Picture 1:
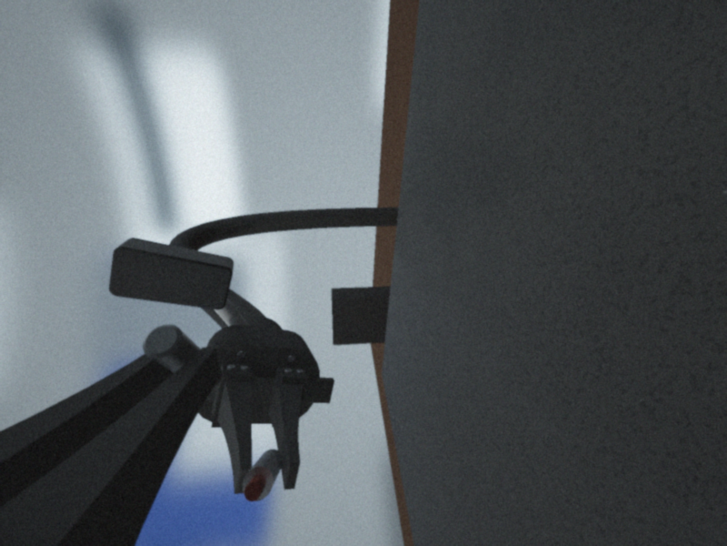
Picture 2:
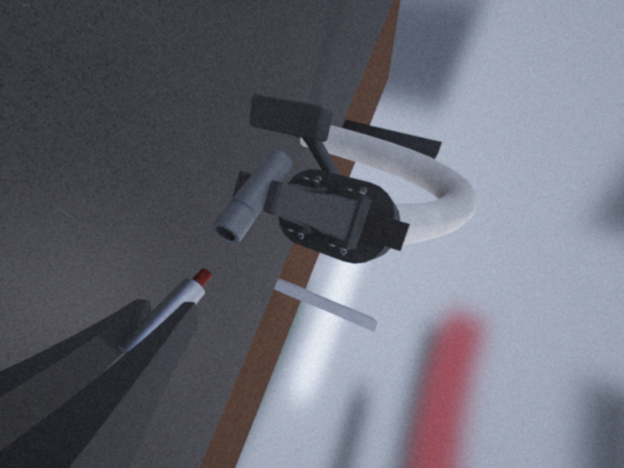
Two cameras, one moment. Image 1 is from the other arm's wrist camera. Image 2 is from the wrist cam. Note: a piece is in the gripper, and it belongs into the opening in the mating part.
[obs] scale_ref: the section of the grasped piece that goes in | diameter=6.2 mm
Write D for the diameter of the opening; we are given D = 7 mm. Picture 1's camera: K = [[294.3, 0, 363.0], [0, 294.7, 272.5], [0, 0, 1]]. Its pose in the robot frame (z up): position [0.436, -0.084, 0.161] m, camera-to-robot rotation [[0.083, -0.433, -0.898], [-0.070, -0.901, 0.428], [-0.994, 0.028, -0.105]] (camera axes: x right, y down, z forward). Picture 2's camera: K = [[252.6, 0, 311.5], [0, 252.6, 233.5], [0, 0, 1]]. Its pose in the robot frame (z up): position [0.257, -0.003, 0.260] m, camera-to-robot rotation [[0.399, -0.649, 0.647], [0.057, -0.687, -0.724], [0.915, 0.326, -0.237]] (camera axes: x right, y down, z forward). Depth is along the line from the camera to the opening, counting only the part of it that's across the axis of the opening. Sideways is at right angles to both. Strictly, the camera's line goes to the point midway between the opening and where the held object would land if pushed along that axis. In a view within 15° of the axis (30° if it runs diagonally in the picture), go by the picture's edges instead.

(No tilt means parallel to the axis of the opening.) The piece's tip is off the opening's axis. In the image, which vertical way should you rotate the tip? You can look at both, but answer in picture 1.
Up
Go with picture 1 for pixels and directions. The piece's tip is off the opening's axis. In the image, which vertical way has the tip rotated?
Down
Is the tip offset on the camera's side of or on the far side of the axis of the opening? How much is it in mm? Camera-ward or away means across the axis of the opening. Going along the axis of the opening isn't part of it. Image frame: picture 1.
36.7 mm to the camera's side
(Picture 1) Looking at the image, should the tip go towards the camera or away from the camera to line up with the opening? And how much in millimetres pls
36.7 mm away
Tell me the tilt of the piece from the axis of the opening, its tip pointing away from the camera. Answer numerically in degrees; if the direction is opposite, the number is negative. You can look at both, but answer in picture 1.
-6.5
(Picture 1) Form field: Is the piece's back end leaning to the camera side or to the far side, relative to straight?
The back end leans 6.5° to the far side.
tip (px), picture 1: x=252, y=491
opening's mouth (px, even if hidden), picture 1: x=208, y=377
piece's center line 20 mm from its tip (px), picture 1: x=262, y=475
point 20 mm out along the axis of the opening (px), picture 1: x=222, y=388
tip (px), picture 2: x=206, y=272
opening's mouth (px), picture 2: x=225, y=233
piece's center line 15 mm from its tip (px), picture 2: x=184, y=296
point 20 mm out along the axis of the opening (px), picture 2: x=186, y=284
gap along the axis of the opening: 2.0 mm
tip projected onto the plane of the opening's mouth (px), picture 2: x=209, y=269
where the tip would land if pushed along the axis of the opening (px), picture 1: x=251, y=491
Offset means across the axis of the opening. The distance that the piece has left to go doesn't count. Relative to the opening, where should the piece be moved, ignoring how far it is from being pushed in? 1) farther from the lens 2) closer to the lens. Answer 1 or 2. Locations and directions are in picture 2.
2
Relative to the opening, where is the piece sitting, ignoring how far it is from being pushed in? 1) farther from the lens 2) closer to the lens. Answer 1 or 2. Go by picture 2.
1
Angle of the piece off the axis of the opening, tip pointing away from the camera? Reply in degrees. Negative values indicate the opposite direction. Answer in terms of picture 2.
11.9
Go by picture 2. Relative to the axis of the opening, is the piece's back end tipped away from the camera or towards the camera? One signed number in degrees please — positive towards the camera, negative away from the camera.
11.9
